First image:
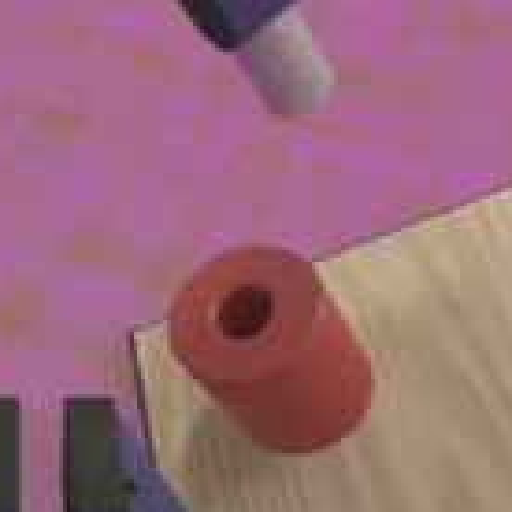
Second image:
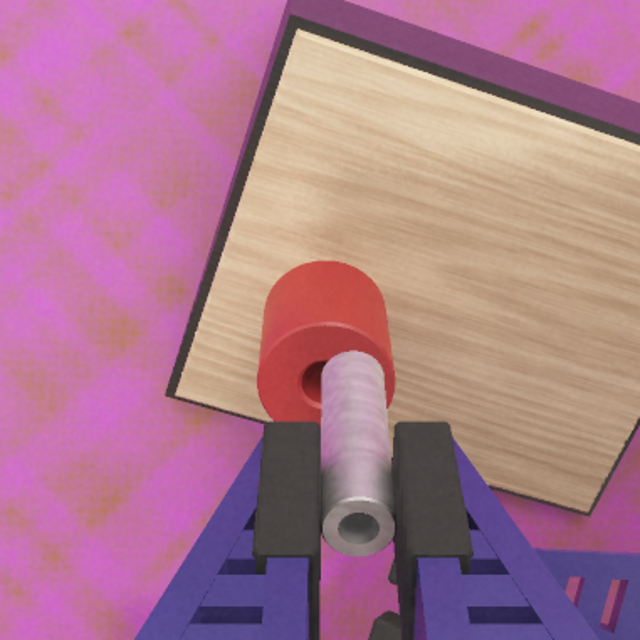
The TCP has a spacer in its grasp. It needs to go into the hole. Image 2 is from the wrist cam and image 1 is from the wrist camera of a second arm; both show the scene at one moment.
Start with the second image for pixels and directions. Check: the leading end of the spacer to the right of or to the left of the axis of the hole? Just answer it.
right
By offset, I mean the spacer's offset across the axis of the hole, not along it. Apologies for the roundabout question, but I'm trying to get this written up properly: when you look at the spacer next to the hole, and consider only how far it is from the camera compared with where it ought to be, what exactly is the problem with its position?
It's too close to the camera
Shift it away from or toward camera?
Away
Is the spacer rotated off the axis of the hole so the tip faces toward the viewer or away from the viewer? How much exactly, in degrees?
toward, 3°
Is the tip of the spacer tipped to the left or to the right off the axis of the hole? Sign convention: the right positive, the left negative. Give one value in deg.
1
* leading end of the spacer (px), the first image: (297, 89)
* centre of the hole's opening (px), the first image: (241, 310)
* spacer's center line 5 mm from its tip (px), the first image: (278, 57)
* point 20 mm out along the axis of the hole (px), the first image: (175, 224)
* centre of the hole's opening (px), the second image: (326, 384)
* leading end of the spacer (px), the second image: (352, 377)
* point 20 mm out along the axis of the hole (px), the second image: (327, 465)
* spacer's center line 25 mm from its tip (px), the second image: (358, 527)
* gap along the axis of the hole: 28.0 mm
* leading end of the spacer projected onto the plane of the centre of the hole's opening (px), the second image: (346, 275)
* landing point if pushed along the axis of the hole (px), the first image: (373, 237)
